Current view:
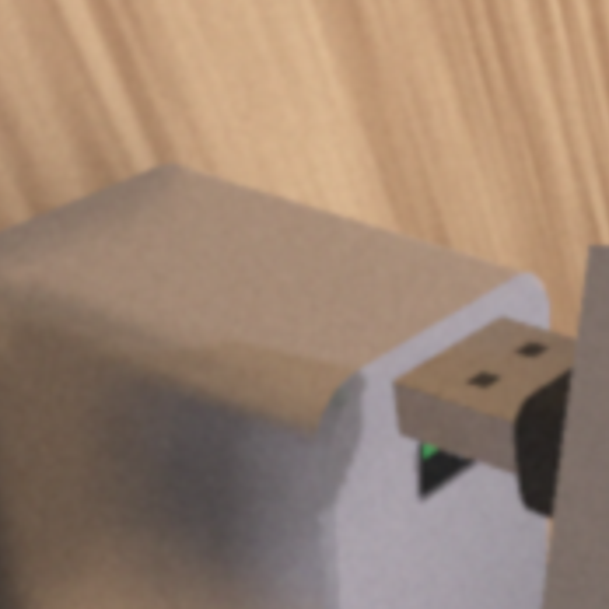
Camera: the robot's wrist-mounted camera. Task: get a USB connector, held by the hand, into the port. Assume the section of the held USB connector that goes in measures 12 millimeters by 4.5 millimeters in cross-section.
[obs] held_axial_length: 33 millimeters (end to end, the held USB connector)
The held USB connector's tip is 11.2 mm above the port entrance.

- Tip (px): [449, 373]
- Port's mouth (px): [465, 440]
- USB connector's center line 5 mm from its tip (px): [503, 390]
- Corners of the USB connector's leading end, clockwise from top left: [389, 379], [500, 313], [505, 367], [396, 435]
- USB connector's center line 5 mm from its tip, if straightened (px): [506, 392]
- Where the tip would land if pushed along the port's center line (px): [328, 332]

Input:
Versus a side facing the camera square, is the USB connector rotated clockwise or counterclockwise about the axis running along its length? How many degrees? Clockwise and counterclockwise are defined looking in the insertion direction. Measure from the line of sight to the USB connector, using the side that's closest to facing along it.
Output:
36° counterclockwise

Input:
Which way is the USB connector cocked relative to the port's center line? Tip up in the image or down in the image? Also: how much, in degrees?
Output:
1° down

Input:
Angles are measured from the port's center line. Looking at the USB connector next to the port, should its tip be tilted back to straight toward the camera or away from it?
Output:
Its tip should be tilted back toward the camera.

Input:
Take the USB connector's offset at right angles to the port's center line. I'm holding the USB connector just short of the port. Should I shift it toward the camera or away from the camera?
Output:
I should shift it away from the camera.

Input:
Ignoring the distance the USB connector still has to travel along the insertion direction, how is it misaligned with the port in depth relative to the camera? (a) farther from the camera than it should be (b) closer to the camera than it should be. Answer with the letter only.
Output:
b

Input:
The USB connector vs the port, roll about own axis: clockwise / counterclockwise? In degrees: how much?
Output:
2° counterclockwise
